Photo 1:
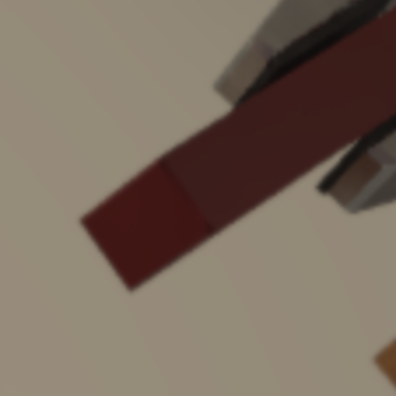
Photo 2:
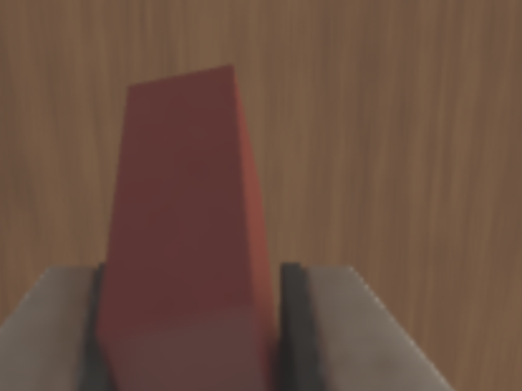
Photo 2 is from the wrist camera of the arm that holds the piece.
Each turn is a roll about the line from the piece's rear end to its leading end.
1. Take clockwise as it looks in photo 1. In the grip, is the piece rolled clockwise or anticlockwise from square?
Clockwise
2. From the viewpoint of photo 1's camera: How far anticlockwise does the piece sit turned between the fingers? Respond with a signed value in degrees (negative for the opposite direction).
-12
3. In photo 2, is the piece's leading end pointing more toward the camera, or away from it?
Away
